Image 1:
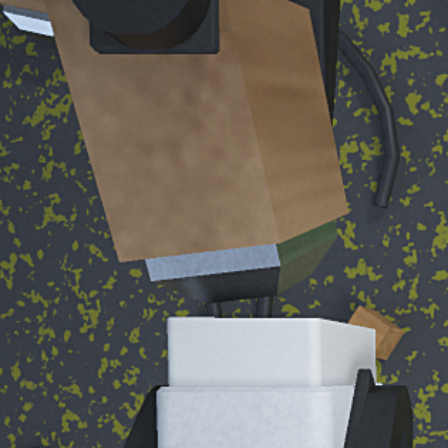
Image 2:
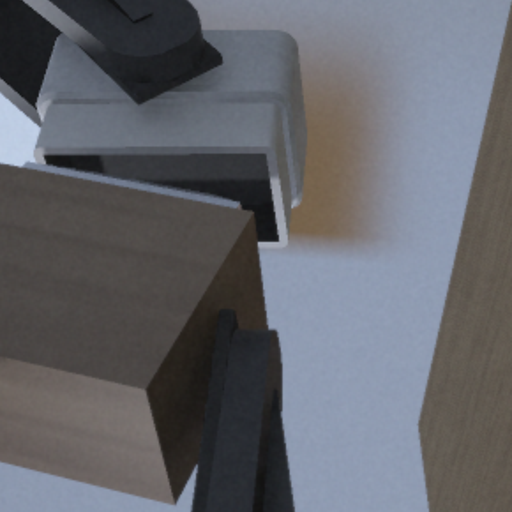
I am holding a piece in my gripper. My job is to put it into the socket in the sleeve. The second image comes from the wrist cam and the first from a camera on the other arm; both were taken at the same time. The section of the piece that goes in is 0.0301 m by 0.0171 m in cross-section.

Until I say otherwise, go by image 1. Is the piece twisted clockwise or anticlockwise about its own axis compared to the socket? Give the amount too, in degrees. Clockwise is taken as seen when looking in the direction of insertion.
0°

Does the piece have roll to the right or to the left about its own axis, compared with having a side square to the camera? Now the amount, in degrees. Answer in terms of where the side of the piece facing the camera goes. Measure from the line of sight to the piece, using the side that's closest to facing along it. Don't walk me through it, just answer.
20° left

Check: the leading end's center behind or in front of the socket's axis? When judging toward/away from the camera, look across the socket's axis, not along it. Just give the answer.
behind

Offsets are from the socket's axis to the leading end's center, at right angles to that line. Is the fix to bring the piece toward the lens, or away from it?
Toward the lens, 1 mm.

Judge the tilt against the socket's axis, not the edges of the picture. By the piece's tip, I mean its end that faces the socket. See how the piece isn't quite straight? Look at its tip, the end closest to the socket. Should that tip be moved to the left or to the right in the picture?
Left

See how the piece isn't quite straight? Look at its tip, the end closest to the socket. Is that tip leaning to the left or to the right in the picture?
Right

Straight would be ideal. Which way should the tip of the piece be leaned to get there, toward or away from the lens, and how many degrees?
Toward the lens, 13°

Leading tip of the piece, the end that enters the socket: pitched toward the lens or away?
Away

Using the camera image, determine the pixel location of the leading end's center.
(262, 288)

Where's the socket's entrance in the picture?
(283, 324)

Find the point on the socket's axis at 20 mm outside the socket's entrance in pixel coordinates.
(281, 187)

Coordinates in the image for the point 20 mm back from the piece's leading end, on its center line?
(229, 147)

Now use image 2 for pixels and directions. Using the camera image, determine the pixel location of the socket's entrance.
(166, 200)

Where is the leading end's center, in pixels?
(157, 211)

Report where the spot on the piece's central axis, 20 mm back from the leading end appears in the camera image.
(89, 308)

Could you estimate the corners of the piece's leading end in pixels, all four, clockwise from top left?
(93, 171), (211, 194), (220, 250), (107, 227)

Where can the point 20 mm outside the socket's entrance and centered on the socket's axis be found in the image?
(145, 308)

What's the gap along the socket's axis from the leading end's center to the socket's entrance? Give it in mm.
5 mm

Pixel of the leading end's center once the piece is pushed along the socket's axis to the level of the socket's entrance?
(163, 184)

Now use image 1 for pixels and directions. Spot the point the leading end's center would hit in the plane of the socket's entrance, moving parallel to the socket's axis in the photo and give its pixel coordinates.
(263, 324)
